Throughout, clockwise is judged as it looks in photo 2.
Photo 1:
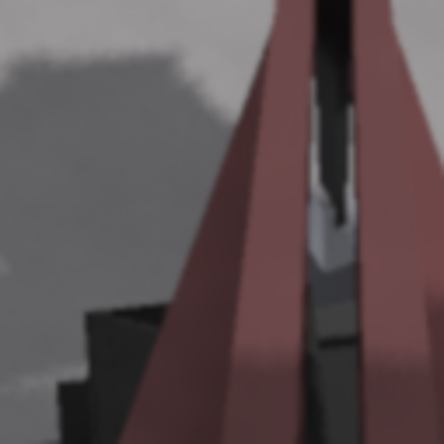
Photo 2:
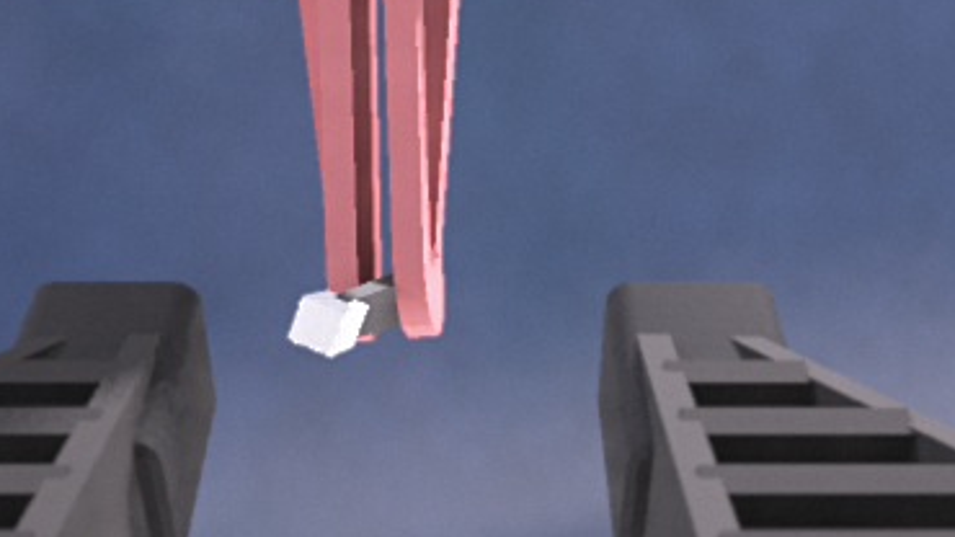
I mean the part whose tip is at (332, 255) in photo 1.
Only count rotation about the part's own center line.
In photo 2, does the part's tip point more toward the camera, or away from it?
toward

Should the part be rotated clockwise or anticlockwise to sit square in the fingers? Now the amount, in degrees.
anticlockwise, 26°
